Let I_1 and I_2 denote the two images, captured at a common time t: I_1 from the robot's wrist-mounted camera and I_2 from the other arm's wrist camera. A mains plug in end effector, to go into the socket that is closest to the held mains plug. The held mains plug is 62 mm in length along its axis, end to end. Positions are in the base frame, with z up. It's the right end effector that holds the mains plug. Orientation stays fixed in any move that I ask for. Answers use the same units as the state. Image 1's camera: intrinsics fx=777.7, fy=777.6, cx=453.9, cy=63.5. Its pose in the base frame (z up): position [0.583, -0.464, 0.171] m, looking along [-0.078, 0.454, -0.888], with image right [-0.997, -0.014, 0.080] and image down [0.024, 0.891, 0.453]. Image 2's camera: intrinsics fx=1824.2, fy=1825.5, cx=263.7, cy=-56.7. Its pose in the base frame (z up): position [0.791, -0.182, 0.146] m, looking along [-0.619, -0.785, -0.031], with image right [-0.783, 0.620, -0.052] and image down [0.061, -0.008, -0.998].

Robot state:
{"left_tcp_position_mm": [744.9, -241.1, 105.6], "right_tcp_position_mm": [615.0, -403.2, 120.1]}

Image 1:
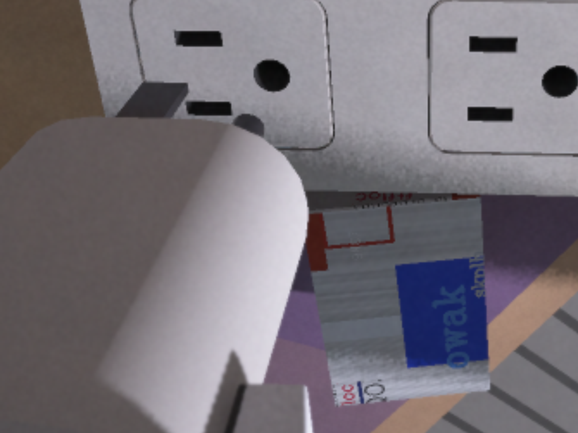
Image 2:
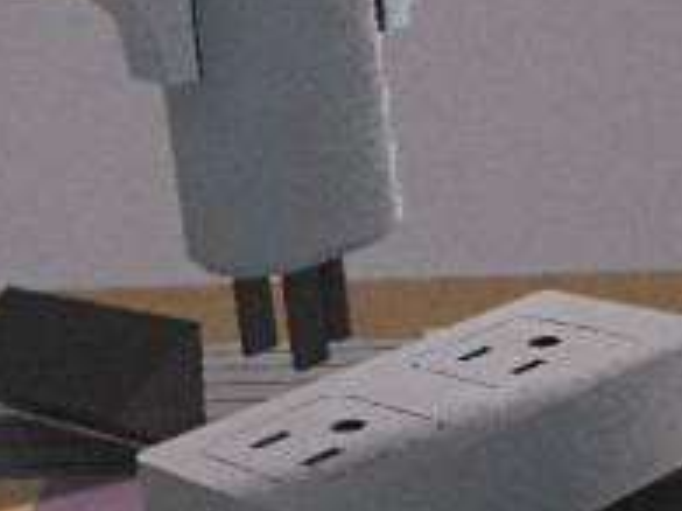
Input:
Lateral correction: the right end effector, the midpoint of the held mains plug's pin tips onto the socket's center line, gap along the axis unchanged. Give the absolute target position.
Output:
[615.0, -403.7, 120.1]

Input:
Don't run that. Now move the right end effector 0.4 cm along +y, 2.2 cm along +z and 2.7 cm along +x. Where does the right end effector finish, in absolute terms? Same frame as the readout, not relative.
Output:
[642.0, -399.2, 142.1]
